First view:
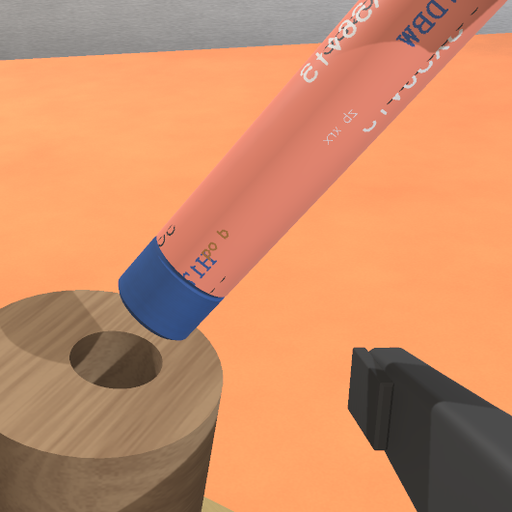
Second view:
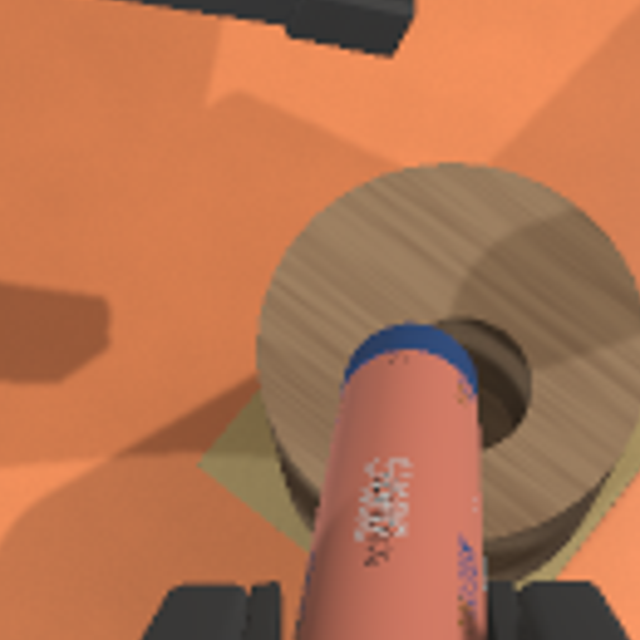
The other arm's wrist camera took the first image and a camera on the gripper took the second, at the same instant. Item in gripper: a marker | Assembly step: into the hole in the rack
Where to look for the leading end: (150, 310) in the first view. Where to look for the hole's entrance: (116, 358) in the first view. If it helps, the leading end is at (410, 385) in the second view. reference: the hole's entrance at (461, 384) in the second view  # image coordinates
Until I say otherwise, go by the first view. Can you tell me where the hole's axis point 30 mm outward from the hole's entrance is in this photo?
(127, 218)
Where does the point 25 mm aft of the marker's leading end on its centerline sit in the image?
(245, 205)
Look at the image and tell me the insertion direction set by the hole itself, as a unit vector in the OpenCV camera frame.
[-0.06, 0.86, 0.51]
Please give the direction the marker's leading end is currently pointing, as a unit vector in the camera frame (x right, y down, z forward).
[-0.59, 0.70, 0.40]
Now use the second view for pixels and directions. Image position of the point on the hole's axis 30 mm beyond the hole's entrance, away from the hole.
(472, 313)
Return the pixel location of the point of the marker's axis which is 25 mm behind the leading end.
(404, 459)
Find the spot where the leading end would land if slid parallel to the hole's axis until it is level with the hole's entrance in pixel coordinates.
(408, 417)
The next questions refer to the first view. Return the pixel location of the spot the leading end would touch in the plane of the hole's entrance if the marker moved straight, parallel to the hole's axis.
(143, 380)
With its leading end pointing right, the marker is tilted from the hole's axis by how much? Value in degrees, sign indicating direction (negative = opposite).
-32.7
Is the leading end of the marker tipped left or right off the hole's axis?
left
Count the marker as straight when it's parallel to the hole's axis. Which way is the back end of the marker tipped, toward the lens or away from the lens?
Away from the lens
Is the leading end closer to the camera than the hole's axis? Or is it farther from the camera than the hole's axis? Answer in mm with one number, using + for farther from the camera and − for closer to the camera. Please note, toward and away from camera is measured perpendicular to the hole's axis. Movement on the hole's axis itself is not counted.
-5.8
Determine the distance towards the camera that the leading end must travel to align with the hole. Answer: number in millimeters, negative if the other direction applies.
-5.8
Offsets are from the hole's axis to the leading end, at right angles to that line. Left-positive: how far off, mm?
-5.4 mm
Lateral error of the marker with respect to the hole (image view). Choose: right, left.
Right
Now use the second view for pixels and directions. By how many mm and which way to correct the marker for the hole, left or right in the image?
6.7 mm right
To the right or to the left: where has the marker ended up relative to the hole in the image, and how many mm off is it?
To the left, 6.7 mm
